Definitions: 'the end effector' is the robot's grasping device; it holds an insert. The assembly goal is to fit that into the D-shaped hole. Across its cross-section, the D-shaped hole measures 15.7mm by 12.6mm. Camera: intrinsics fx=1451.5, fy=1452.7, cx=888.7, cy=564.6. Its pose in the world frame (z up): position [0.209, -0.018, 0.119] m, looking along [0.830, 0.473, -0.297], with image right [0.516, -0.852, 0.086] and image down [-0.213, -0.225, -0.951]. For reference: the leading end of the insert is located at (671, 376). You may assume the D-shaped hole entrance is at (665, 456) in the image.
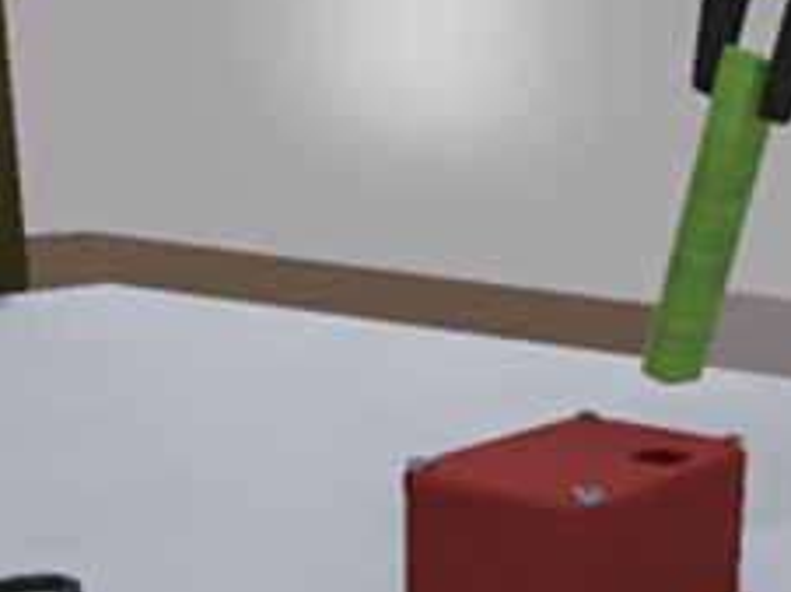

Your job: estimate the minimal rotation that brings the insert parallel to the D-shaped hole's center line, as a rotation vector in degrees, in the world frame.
[-14, -2, 0]

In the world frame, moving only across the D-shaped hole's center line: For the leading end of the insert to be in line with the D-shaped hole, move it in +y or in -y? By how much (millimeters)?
0 mm

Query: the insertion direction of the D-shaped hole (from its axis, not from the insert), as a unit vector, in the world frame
[0.00, 0.00, -1.00]

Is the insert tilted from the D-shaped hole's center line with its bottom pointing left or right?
left

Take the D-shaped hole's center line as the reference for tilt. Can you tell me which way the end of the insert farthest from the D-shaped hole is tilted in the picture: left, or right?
Right

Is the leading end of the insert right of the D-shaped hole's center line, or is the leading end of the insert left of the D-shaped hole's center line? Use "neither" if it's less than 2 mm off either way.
neither

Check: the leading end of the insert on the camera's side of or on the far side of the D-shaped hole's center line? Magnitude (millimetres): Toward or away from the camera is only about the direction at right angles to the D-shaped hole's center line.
Unclear from this view: somewhere between 6 mm to the camera's side and 9 mm to the far side. I'd look again from closer, or from another side.
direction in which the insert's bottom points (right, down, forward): [-0.31, 0.88, 0.37]
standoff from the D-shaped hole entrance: 19 mm
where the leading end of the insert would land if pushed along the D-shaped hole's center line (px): (668, 456)
